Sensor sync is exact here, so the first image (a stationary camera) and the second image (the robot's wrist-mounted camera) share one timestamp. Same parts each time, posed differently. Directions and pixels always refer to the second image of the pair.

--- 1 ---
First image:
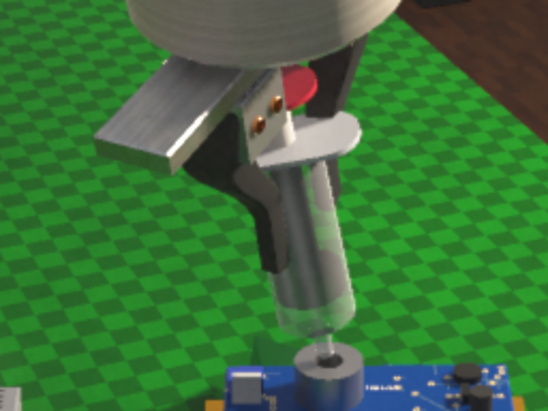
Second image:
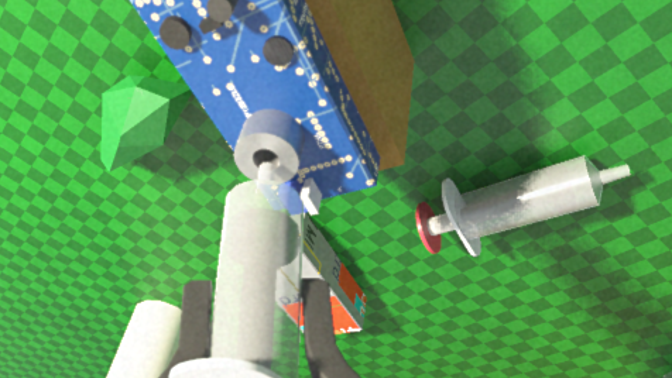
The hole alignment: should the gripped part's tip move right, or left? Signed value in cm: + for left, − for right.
+0.10

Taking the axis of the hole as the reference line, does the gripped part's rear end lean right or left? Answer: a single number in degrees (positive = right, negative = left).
+10

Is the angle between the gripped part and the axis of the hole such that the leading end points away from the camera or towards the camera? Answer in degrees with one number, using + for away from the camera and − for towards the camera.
-6

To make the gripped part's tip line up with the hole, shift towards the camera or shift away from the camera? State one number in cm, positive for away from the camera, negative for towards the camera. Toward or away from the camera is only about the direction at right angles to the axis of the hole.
-0.02
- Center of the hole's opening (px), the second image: (265, 160)
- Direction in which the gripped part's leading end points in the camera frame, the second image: [0.06, -0.86, 0.50]

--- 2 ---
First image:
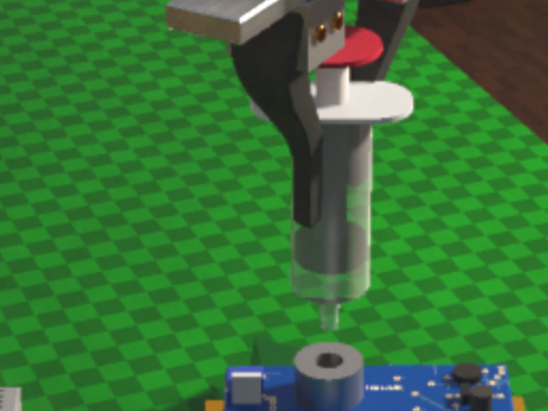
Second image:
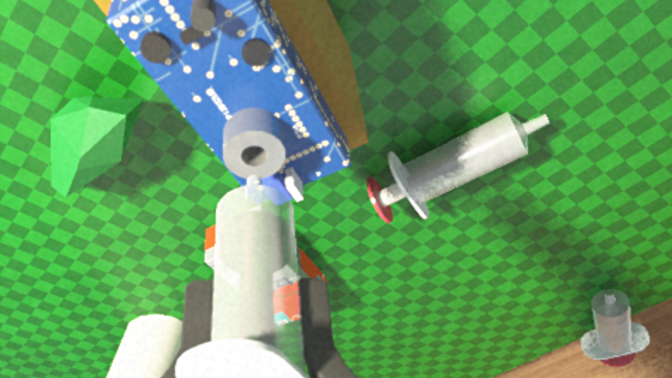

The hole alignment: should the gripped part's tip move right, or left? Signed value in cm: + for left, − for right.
0.00

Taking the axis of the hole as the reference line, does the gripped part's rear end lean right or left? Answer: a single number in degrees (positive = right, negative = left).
0

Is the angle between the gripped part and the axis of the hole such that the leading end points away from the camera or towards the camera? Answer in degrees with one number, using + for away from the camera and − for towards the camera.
0

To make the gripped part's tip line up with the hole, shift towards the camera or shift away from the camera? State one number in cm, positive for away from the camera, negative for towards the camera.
0.00
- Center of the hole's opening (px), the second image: (254, 156)
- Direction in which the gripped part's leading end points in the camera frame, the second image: [-0.02, -0.79, 0.61]

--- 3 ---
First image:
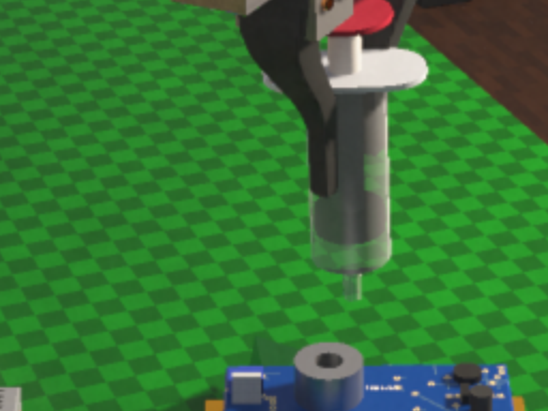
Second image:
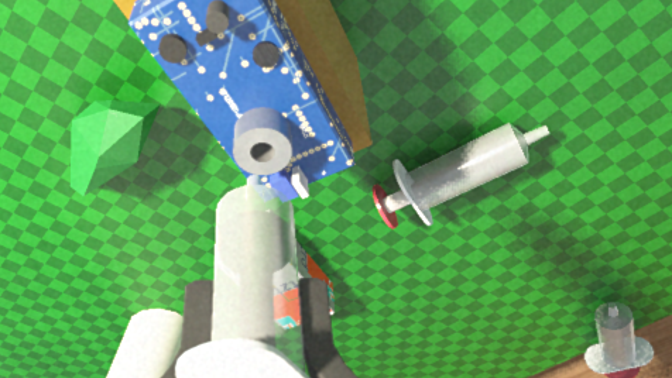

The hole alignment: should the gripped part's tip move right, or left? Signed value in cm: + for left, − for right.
-0.20

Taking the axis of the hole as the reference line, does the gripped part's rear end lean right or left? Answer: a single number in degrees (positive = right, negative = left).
+2

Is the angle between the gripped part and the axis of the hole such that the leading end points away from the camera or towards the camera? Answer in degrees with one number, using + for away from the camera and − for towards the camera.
-2

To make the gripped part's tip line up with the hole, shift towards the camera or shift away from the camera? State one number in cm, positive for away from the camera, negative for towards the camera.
+0.55
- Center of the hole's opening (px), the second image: (262, 152)
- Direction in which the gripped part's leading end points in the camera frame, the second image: [-0.02, -0.79, 0.61]
